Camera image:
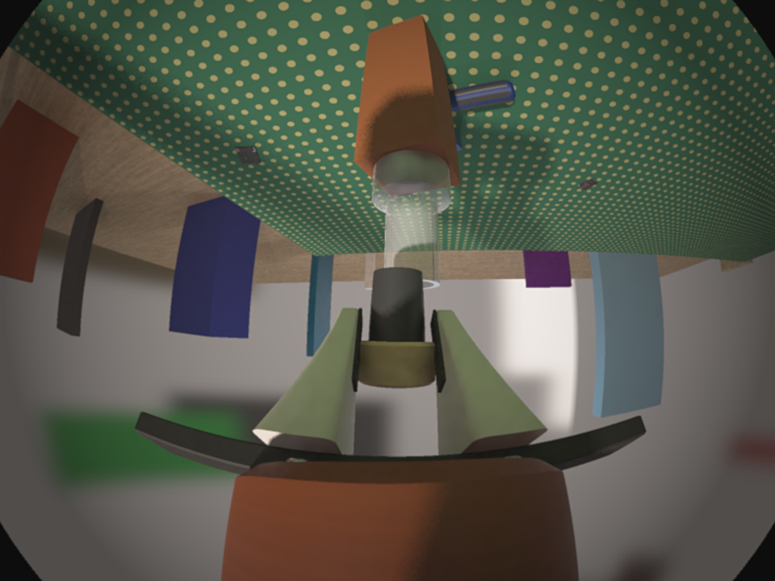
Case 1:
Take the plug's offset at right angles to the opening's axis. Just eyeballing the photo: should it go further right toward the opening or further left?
It should go further right.
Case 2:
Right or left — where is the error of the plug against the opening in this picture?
Left
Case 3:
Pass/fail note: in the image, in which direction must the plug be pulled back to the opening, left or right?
Right
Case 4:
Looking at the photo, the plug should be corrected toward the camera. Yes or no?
No
